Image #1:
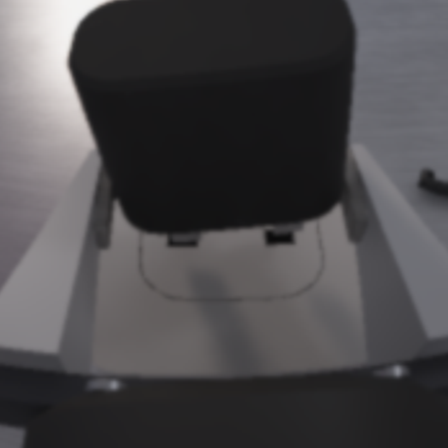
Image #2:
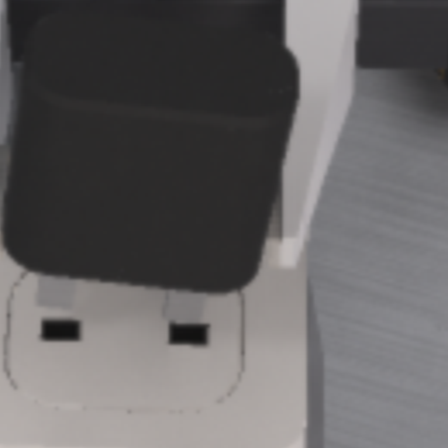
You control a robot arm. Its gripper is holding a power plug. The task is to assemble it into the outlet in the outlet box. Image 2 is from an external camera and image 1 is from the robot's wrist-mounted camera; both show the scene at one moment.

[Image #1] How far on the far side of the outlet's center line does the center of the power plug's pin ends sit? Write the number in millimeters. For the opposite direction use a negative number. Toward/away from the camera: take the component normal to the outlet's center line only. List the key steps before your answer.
Image #1: tip at (237, 231), outlet at (231, 238)
Image #2: tip at (118, 308), outlet at (124, 332)
Let g be the gap along the axis, d the offset away from image #1's camera, and s the offset to the right in image #1
s ≈ 1.2 mm
In image #1 it looks 1.8 mm out along the axis: 0.53 g + 0.85 d - 0.01 s = 1.8
In image #2 it looks 4.1 mm out along the axis: 0.59 g - 0.79 d + 0.17 s = 4.1
Solving: g = 5.2 mm, d = -1.1 mm
=> -1.1
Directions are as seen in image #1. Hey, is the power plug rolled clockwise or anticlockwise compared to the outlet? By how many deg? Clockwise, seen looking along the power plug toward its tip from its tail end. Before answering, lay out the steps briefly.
Across its tip, its midline runs from (173, 235) to (302, 224)
Matched to the outlet, that would run from (173, 235) to (302, 224)
So it's rolled about 0°
=> 0°
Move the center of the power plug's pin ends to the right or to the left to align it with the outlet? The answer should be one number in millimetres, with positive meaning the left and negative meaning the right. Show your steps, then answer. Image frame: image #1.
Tip at (237, 231), outlet at (231, 238)
Gap along the axis ≈ 5.1 mm
Pushed straight in, it lands at (236, 242)
Its miss has a component of 5.4 px to the right
Scale that way ≈ 4.44 px/mm
Offset = 5.4 / 4.44 = 1.2 mm
=> 1.2
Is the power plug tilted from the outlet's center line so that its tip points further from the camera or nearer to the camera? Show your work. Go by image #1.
Tip at (237, 231)
50 mm back along its center line: (215, 77)
If it were straight, that would be at (254, 64)
The difference has a component of 14.1 px nearer to the camera
At about 4.1 px/mm, that's 14.1 / 4.1 = 3.4 mm
Its tail end leans asin(3.4 / 50) = 4° that way, so its tip points further from the camera
=> further
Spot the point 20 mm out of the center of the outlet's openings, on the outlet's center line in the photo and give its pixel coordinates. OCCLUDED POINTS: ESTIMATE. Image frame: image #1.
(236, 187)
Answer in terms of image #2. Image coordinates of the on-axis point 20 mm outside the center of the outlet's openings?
(122, 262)
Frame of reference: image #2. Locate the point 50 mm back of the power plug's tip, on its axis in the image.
(153, 111)
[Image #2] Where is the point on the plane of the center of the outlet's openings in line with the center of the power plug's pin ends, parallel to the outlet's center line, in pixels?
(118, 326)
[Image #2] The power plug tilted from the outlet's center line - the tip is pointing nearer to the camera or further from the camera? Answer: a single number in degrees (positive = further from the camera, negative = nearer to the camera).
-2
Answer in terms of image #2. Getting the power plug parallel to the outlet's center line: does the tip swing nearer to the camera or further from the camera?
further
